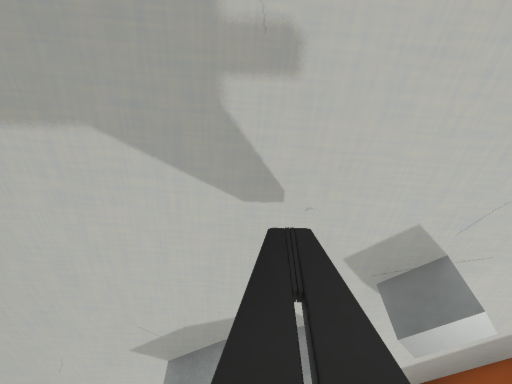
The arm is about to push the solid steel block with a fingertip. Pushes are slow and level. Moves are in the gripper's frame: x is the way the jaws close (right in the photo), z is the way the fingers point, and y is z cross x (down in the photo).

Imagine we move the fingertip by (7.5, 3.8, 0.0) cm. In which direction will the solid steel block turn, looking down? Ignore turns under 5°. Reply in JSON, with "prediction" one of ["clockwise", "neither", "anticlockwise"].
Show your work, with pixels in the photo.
The push goes from (288, 232) to (446, 293).
In the photo, it goes mostly right.
The center of mass is at (431, 306). Projected to the push's height, it's at (428, 301).
The push's line passes above the center of mass.
Pushing right, above the center of mass, turns it clockwise.
Answer: {"prediction": "clockwise"}

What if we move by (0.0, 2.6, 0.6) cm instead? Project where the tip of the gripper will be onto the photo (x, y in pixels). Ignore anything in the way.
(281, 265)
